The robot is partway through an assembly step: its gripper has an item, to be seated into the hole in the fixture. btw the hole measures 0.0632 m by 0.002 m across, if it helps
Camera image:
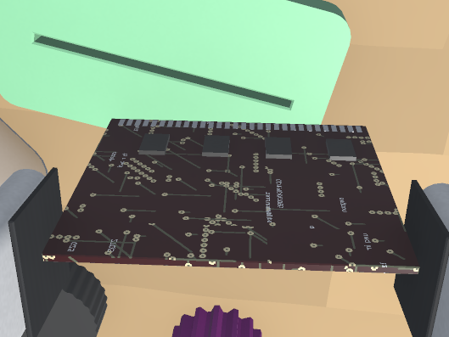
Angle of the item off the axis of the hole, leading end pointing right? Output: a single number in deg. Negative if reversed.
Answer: -2
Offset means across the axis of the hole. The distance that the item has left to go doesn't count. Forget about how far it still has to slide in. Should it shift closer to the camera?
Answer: Yes
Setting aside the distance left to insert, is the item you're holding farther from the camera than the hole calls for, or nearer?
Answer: Farther
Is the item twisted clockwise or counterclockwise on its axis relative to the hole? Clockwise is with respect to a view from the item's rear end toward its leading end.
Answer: Counterclockwise
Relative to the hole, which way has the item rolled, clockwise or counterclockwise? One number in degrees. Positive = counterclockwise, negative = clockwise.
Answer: +13
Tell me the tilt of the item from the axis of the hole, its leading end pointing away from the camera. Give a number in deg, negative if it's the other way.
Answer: 0
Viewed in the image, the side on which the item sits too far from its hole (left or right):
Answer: Right
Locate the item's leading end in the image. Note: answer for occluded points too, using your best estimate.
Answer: (238, 124)
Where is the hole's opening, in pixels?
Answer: (164, 72)
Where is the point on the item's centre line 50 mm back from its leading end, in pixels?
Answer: (230, 247)
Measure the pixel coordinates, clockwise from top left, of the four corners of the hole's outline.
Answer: (36, 35), (288, 100), (286, 107), (36, 43)
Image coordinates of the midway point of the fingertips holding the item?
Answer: (231, 229)
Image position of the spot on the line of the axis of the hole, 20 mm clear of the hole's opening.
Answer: (148, 103)
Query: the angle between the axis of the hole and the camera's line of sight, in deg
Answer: 22 deg
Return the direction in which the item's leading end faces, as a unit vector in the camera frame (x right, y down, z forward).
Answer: [0.04, -0.52, 0.85]
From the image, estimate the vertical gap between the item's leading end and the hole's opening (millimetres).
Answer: 1 mm
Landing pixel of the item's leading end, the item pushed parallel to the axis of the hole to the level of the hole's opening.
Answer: (238, 123)
